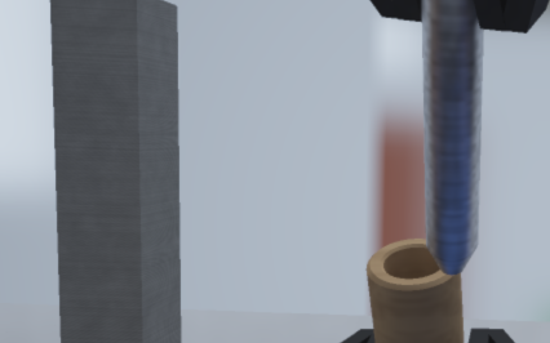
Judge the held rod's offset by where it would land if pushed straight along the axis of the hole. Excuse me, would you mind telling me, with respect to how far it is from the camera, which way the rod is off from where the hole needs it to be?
Too near the camera
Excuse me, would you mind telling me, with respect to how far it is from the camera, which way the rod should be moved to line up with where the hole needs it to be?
Farther from the camera
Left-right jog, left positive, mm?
3.7 mm
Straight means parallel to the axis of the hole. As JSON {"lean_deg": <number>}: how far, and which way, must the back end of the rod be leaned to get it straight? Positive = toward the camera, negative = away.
{"lean_deg": -3}
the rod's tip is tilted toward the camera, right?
no
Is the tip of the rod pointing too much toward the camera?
No
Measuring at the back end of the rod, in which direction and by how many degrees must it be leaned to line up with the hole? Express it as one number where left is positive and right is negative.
+3°
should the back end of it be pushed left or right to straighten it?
left
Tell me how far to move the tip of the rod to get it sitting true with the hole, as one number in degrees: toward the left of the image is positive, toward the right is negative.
-3°
